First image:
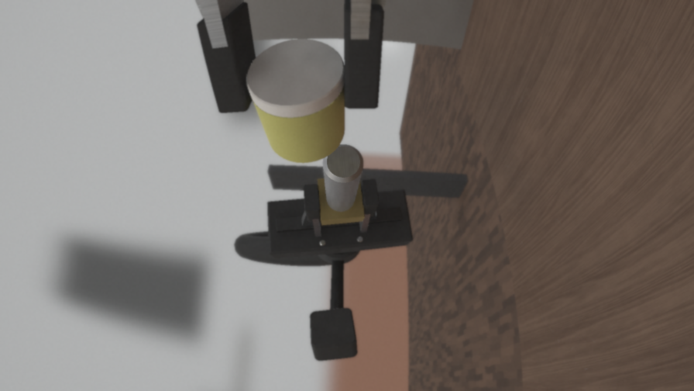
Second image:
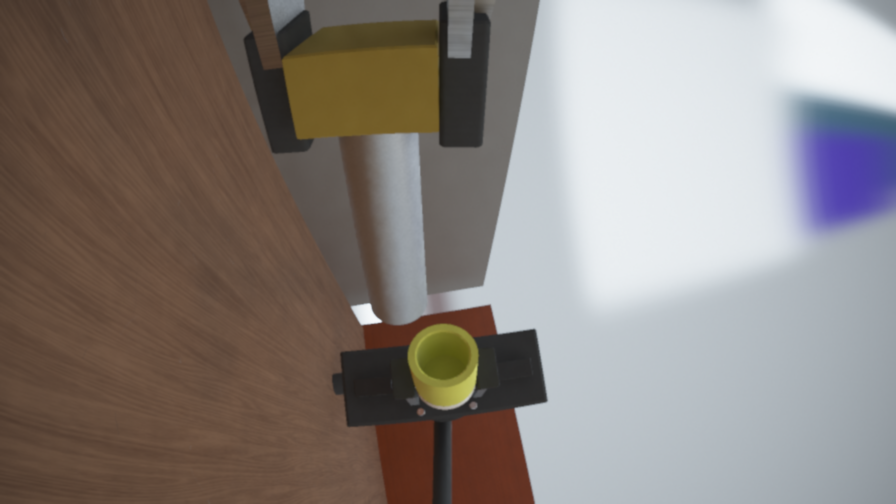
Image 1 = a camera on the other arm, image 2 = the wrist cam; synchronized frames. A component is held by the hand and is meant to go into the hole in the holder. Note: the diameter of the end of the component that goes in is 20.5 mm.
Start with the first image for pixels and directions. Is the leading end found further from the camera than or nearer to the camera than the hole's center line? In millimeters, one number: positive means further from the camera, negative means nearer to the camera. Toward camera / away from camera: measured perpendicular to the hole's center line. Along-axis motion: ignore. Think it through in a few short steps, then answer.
The first image: leading end at (343, 161), hole at (305, 128)
The second image: leading end at (399, 305), hole at (443, 354)
Let g be the gap along the axis, d the offset away from the first image's camera, and s the offset to the right in the first image
s ≈ 14.7 mm
In the first image it looks 19.3 mm out along the axis: 0.58 g - 0.81 d + 0.08 s = 19.3
In the second image it looks 18.7 mm out along the axis: 0.41 g + 0.91 d + 0.07 s = 18.7
Solving: g = 35.8 mm, d = 3.3 mm
=> 3.3

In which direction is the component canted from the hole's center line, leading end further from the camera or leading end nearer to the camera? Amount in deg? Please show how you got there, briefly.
Leading end at (343, 161)
50 mm back along its center line: (341, 188)
If it were straight, that would be at (344, 199)
The difference has a component of 10.9 px further from the camera
At about 1.44 px/mm, that's 10.9 / 1.44 = 7.6 mm
Its back end leans asin(7.6 / 50) = 9° that way, so its leading end points nearer to the camera
=> nearer, 9°
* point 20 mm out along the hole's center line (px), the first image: (310, 154)
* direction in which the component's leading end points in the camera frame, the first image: [0.04, -0.24, -0.97]
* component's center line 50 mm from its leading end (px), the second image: (384, 189)
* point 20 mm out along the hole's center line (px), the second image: (441, 333)
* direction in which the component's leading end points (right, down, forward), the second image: [0.00, 0.74, 0.67]
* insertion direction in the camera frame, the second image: [0.02, 0.63, 0.78]
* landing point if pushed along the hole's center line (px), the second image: (409, 347)
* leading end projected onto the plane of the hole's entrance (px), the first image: (342, 117)

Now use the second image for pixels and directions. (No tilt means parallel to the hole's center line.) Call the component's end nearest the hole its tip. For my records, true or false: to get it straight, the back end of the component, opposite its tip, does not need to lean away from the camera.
True

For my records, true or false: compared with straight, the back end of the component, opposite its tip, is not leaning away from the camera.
False

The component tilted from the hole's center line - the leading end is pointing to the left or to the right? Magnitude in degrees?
left, 3°

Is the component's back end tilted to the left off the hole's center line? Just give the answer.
no

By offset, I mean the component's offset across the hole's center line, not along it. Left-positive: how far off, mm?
13.9 mm

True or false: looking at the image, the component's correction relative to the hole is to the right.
True
